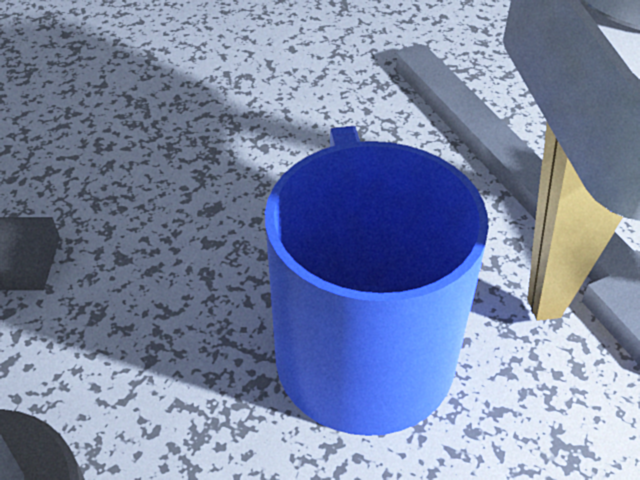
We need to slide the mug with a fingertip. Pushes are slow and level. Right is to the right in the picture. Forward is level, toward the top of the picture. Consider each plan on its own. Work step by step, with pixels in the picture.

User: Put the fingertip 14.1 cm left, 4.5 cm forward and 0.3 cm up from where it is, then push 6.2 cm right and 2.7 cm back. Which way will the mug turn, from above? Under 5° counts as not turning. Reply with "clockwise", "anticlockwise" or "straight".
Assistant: Center of mass: (366, 291)
Path: (262, 239) to (381, 278)
Looking along the push, its line passes 3.3 cm left of the center of mass.
Pushing on the left turns it clockwise.
Answer: clockwise

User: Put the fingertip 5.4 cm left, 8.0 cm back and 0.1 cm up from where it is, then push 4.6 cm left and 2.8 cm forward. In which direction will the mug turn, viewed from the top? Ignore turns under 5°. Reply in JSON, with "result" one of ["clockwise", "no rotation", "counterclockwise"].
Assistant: Center of mass: (366, 291)
Path: (452, 460) to (341, 403)
Looking along the push, its line passes 3.9 cm left of the center of mass.
Pushing on the left turns it clockwise.
Answer: {"result": "clockwise"}

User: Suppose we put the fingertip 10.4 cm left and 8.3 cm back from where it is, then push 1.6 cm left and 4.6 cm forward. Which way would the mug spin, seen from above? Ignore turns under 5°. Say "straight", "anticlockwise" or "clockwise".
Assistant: Center of mass: (366, 291)
Path: (334, 467) to (298, 374)
Looking along the push, its line passes 3.7 cm left of the center of mass.
Pushing on the left turns it clockwise.
Answer: clockwise
